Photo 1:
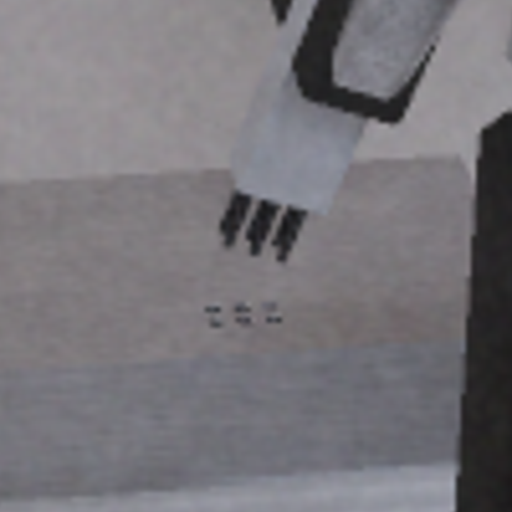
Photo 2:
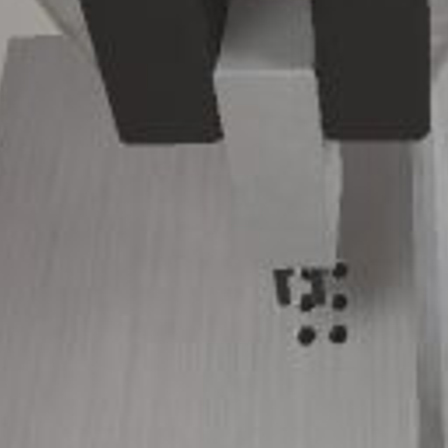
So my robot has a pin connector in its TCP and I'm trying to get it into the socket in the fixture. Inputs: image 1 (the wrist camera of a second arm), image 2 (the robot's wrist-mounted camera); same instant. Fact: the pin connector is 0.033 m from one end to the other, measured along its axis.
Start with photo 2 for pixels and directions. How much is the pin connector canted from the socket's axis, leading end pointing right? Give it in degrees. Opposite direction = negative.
-4
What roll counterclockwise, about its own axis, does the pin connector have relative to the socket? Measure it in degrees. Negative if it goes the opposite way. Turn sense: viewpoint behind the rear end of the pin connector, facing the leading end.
0
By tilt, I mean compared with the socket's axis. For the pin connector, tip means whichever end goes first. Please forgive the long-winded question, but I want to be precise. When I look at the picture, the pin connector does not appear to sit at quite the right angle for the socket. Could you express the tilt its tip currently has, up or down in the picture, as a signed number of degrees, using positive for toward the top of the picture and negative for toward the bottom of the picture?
-20°
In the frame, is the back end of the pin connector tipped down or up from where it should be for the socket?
up
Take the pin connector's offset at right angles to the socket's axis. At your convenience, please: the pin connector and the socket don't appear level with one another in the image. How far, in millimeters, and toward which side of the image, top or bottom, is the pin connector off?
Toward the top, 1 mm
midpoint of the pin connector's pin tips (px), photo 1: (251, 246)
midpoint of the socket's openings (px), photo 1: (243, 313)
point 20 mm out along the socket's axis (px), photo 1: (245, 161)
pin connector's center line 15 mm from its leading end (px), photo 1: (297, 138)
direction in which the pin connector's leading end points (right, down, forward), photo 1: [-0.35, 0.73, 0.58]
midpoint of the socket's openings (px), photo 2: (322, 301)
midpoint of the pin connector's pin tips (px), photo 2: (304, 271)
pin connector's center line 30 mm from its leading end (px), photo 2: (275, 55)
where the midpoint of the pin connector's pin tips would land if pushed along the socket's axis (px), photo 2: (319, 293)
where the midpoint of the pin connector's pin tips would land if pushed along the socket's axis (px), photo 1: (251, 311)
